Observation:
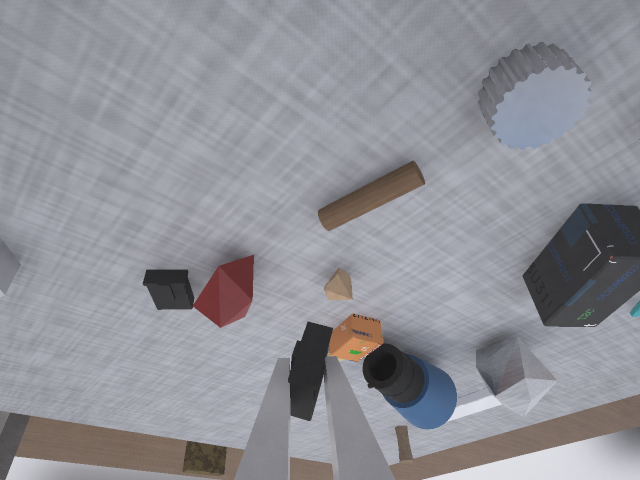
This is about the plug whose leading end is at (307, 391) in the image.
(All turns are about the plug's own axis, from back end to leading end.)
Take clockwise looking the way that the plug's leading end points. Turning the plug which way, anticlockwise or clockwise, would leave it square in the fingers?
anticlockwise
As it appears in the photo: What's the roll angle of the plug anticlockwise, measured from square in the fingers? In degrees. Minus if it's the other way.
-18
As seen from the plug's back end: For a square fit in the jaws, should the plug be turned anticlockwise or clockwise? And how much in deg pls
anticlockwise, 18 degrees
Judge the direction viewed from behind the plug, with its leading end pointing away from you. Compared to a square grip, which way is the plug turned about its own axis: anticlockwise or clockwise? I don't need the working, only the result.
clockwise
